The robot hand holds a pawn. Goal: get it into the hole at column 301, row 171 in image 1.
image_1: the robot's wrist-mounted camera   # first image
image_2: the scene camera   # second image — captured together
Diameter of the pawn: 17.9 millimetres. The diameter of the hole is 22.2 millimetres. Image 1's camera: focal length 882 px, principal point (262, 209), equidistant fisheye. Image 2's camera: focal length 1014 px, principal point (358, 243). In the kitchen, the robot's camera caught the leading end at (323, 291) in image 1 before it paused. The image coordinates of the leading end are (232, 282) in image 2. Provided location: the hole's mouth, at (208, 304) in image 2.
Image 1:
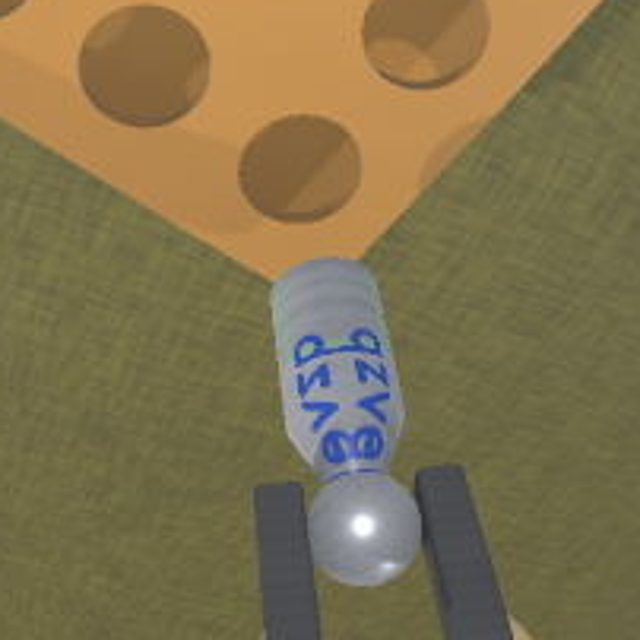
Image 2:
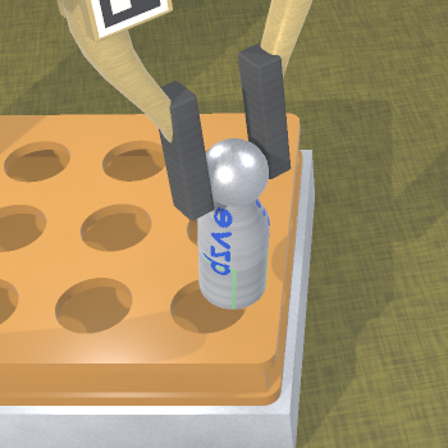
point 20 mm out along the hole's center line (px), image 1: (314, 233)
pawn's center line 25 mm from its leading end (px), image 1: (344, 415)
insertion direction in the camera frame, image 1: [-0.07, -0.53, 0.85]
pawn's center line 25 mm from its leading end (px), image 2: (233, 224)
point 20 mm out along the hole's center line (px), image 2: (199, 254)
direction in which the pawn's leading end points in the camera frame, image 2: [-0.11, 0.62, 0.78]
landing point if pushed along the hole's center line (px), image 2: (239, 327)
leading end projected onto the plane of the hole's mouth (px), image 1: (311, 233)
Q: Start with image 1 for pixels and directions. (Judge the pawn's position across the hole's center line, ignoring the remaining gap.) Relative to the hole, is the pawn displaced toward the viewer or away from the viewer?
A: Away from the viewer
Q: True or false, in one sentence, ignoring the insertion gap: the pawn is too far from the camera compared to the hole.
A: True, it is too far from the camera.
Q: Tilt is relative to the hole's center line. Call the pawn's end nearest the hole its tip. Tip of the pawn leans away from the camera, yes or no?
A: No
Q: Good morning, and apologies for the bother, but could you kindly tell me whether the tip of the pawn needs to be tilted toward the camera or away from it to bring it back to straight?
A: Away
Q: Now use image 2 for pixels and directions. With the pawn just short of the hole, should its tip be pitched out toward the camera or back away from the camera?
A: Out toward the camera
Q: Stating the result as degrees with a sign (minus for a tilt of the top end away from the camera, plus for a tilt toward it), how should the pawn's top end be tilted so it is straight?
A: -10°
